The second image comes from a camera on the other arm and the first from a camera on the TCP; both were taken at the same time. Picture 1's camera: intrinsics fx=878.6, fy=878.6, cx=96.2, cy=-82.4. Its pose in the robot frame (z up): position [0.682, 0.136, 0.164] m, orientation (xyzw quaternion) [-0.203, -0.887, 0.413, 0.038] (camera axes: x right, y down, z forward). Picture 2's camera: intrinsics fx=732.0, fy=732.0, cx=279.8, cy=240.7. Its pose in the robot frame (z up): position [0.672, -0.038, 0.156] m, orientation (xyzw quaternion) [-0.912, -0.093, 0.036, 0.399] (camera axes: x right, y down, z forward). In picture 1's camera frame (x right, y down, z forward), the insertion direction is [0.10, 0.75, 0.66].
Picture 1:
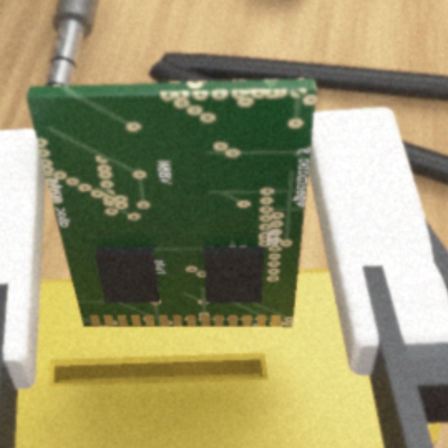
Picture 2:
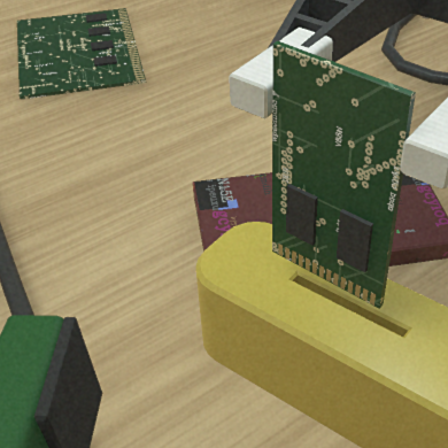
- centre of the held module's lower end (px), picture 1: (186, 322)
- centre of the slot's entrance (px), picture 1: (156, 369)
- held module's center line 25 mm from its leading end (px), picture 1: (180, 235)
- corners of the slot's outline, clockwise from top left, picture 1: (53, 364), (260, 357), (262, 375), (53, 381)
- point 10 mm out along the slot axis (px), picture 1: (152, 340)
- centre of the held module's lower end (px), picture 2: (325, 277)
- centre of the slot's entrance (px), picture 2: (348, 302)
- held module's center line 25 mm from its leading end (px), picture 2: (331, 195)
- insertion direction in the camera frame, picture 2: [-0.01, 0.73, 0.68]
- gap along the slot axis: 8 mm
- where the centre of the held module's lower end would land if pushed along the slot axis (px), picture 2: (323, 301)
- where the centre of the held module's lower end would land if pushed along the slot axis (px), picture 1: (188, 346)
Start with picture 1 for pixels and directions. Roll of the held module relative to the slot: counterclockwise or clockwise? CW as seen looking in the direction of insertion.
clockwise
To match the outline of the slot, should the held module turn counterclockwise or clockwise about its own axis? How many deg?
2° counterclockwise
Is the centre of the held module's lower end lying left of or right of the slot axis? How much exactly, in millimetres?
5 mm right
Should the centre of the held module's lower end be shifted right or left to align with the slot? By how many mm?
5 mm left
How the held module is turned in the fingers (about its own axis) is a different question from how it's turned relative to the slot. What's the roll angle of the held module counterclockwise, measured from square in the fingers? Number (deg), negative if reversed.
-3
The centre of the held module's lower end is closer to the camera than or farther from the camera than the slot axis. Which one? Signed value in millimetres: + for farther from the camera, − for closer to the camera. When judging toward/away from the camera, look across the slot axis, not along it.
3
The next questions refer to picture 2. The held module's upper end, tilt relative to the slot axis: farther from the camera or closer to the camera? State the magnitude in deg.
0°
